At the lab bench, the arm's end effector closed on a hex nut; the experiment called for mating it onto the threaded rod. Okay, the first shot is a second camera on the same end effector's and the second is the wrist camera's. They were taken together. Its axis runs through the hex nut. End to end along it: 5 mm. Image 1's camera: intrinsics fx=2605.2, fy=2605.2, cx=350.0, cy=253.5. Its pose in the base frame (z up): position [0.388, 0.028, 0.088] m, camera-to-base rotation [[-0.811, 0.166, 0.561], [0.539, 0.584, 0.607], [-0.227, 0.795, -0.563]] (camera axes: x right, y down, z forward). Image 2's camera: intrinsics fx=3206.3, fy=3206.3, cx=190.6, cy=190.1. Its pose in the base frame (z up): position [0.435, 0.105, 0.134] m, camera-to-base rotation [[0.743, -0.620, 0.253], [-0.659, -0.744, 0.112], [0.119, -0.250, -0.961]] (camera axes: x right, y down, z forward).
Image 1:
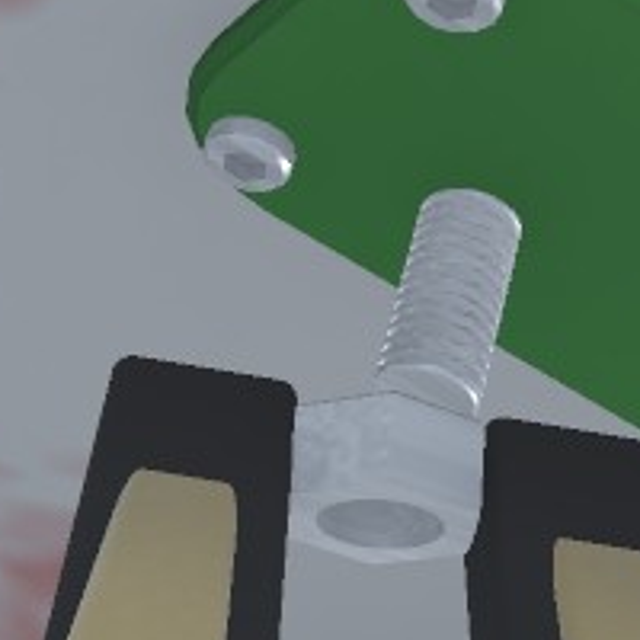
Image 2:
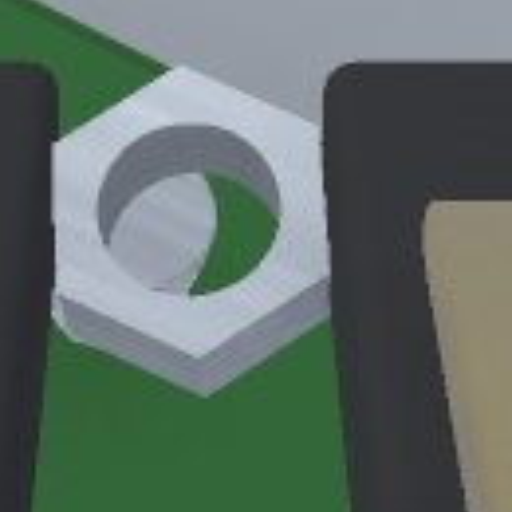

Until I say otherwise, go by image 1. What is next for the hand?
Swing the hex nut's rear end 10 degrees to the left and 6 degrees toward the viewer, pivoting on its leading end. Shift the hex nut 1.5 mm to the right and 2.7 mm away from the viewer. Then guide it straight on.
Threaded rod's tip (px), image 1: (425, 398)
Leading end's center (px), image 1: (386, 432)
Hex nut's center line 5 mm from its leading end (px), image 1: (380, 522)
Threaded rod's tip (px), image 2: (142, 213)
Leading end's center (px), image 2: (196, 256)
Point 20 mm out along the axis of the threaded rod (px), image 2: (207, 63)
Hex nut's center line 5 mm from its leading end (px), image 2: (189, 209)
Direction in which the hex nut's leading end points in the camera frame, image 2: [0.05, 0.35, 0.94]
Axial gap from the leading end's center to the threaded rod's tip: 4.3 mm
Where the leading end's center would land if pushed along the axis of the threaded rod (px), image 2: (182, 281)
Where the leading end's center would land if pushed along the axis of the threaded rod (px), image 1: (404, 365)
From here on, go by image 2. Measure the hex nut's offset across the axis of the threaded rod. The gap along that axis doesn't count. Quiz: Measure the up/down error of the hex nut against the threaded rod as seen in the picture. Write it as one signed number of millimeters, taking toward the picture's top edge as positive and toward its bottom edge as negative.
-2.6 mm
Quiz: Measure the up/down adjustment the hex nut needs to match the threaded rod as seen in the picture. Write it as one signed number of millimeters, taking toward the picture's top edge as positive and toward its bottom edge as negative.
+2.6 mm
